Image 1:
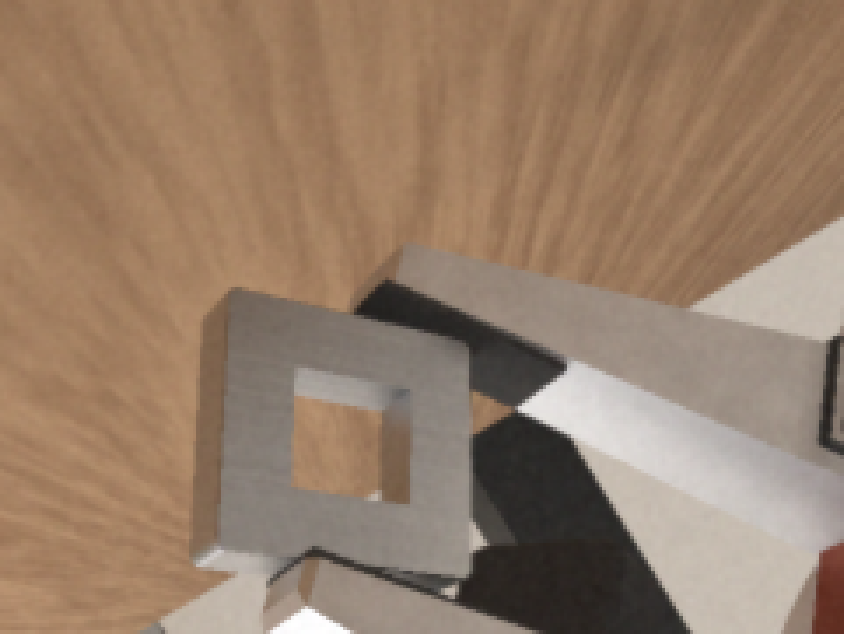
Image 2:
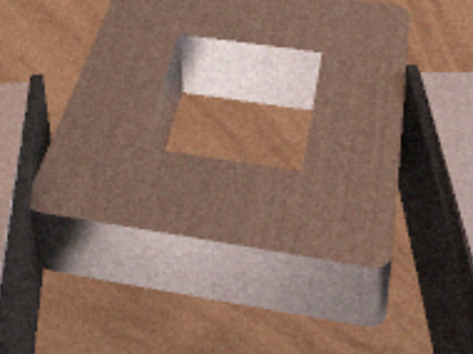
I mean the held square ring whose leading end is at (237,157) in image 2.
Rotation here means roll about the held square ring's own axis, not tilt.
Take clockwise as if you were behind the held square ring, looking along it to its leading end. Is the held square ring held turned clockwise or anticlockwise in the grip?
clockwise
